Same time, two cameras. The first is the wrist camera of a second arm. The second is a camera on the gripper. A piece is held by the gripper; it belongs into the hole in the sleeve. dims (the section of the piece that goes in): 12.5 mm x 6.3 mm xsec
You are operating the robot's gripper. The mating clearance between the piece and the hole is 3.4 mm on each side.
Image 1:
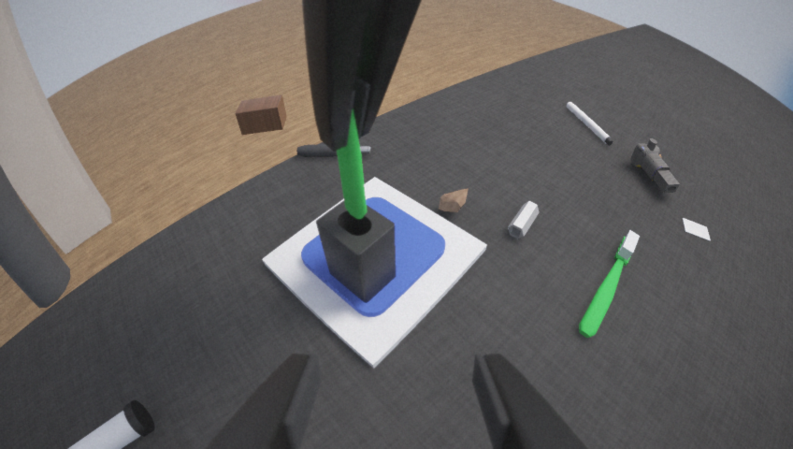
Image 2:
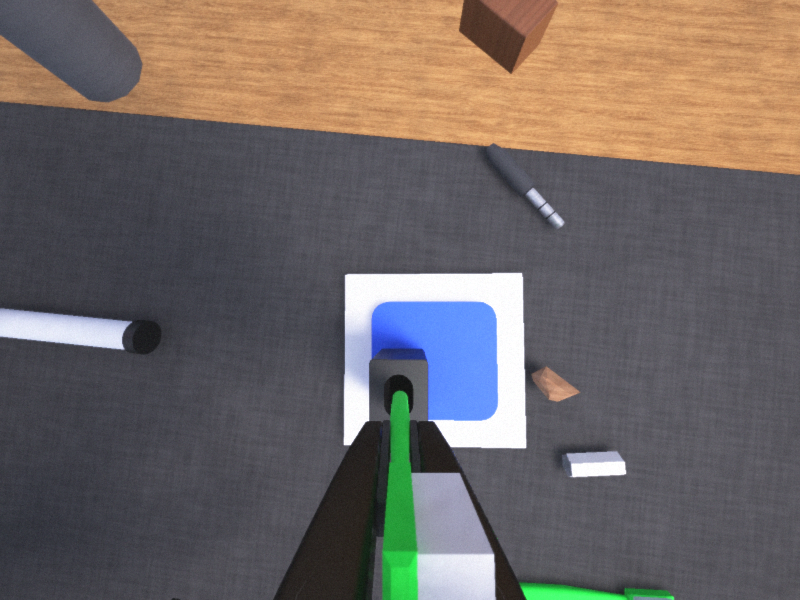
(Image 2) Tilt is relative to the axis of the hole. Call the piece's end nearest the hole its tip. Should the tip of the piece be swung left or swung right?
It should be swung right.
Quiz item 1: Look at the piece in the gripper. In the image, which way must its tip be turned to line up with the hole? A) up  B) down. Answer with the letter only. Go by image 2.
A
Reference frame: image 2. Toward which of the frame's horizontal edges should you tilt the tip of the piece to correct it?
Toward the top edge
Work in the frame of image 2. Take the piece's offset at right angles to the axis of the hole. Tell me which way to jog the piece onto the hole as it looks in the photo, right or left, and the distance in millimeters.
Left, 0.9 millimeters
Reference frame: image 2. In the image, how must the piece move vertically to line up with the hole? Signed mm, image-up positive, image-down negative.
+1.6 mm
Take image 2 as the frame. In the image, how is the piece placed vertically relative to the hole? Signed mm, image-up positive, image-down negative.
-1.6 mm
